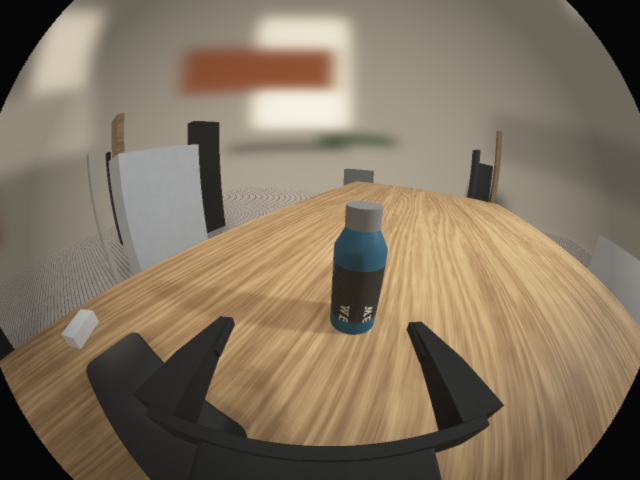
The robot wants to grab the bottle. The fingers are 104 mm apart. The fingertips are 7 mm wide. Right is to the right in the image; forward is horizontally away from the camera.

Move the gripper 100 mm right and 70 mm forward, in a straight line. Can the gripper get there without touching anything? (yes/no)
no

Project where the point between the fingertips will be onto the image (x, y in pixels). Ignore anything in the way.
(428, 267)

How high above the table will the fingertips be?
54 mm

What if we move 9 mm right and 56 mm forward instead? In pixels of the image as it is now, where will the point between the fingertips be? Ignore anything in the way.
(332, 276)

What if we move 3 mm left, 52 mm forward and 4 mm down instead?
(316, 283)

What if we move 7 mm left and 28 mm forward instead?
(310, 298)

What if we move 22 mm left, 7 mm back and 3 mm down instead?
(281, 338)
